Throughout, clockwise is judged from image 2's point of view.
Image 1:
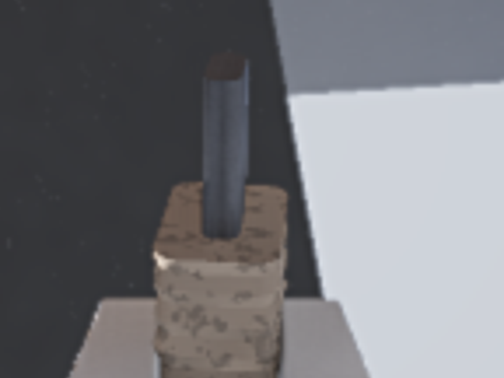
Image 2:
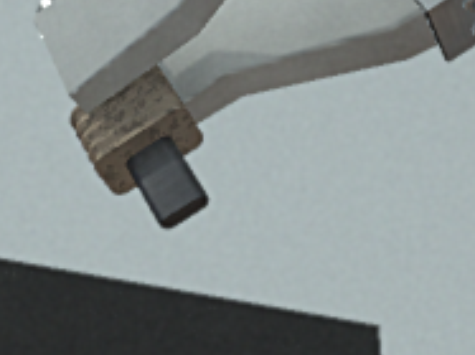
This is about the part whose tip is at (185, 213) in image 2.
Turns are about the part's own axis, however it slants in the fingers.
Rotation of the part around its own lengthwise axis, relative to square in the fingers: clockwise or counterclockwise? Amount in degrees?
5.3 degrees clockwise

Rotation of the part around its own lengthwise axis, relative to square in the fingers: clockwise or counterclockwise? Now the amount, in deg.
5.3 degrees clockwise
